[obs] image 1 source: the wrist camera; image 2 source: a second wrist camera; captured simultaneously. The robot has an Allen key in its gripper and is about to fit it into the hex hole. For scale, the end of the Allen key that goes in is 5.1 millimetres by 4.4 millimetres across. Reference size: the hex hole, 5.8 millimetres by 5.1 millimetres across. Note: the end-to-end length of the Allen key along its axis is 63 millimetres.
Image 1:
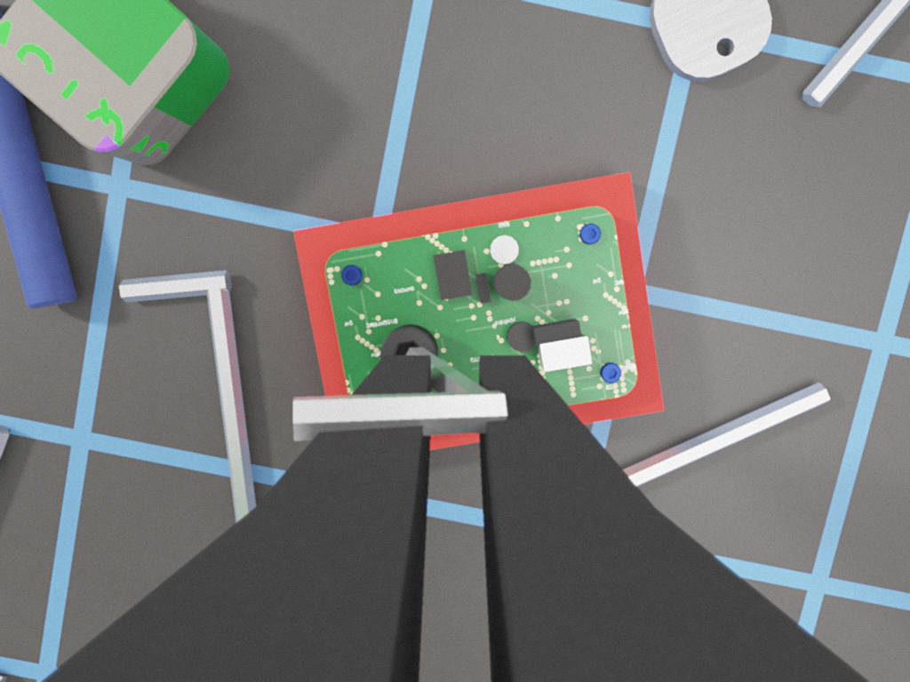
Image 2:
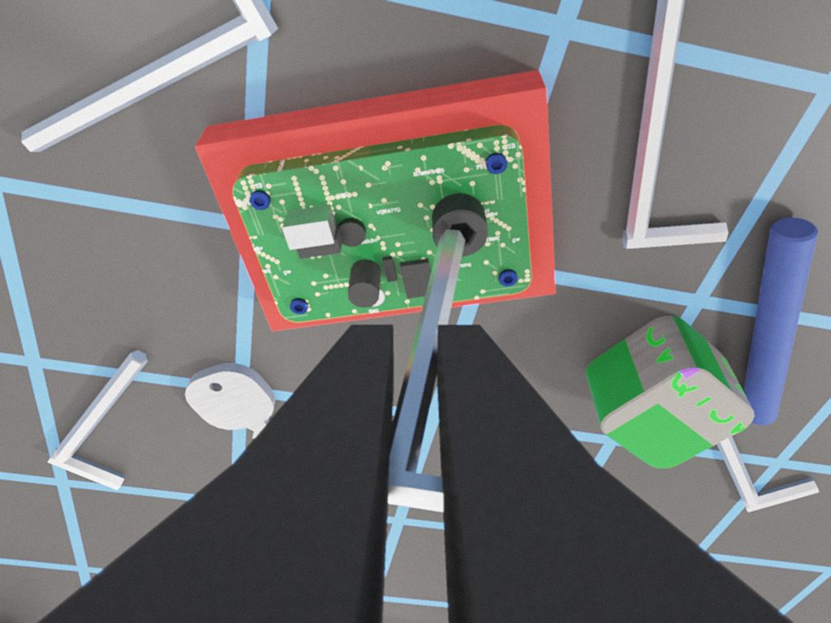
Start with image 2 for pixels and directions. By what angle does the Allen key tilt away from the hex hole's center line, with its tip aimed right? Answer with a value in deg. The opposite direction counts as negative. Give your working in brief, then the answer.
Tip at [452, 238]
50 mm back along its center line: [408, 428]
If it were straight, that would be at [467, 426]
The difference has a component of 60.0 px left
At about 6.75 px/mm, that's 60.0 / 6.75 = 8.9 mm
Its tail end leans asin(8.9 / 50) = 10° that way, so its tip points right
Final answer: 10
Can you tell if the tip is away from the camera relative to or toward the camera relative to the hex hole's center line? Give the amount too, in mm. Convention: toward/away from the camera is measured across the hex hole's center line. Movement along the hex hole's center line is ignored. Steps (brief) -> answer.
Tip at [452, 238], hex hole at [460, 235]
Gap along the axis ≈ 1.6 mm
Pushed straight in, it lands at [452, 233]
Its miss has a component of 1.9 px toward the camera
Scale that way ≈ 4.05 px/mm
Offset = 1.9 / 4.05 = 0.5 mm
Final answer: toward, 0.5 mm
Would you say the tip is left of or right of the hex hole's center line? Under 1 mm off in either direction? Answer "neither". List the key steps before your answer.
Tip at [452, 238], hex hole at [460, 235]
Gap along the axis ≈ 1.6 mm
Pushed straight in, it lands at [452, 233]
Its miss has a component of 7.8 px left
Scale that way ≈ 4.83 px/mm
Offset = 7.8 / 4.83 = 1.6 mm
Final answer: left
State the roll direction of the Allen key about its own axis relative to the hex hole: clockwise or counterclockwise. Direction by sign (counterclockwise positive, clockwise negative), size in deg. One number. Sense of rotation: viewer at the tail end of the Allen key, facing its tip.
-10
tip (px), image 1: [416, 358]
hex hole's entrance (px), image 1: [408, 355]
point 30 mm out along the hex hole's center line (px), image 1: [396, 380]
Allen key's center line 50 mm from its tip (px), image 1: [463, 398]
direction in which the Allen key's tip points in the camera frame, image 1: [-0.18, -0.08, 0.98]
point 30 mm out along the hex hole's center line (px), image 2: [469, 330]
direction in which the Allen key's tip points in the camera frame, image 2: [0.18, -0.65, 0.74]
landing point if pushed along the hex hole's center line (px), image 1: [416, 357]
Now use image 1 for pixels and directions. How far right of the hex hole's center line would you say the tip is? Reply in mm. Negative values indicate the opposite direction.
1.7
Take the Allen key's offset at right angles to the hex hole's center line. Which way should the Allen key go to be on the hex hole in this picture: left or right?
left
